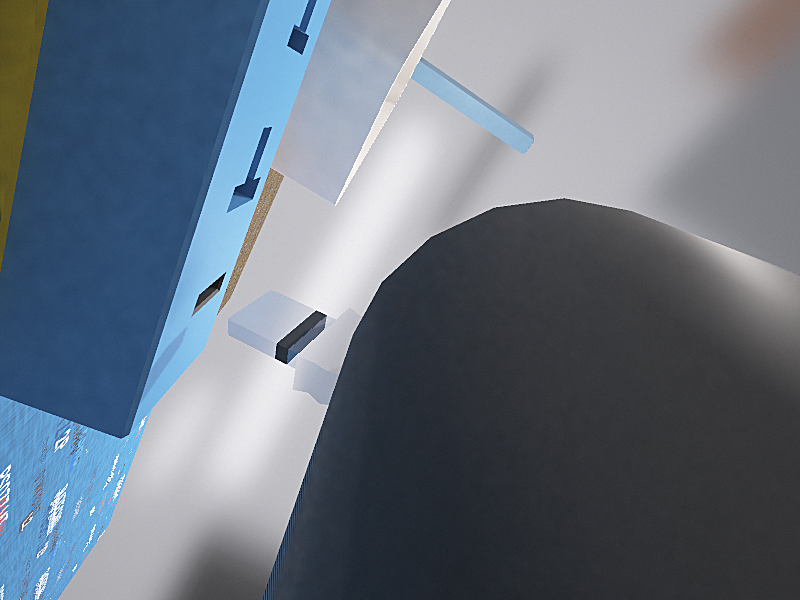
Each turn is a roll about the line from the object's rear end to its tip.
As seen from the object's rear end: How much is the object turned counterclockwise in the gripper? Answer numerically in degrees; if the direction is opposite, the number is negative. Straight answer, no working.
+14
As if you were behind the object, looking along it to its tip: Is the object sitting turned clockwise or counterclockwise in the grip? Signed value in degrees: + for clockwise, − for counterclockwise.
-14
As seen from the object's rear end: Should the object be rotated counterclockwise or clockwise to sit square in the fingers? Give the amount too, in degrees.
clockwise, 14°
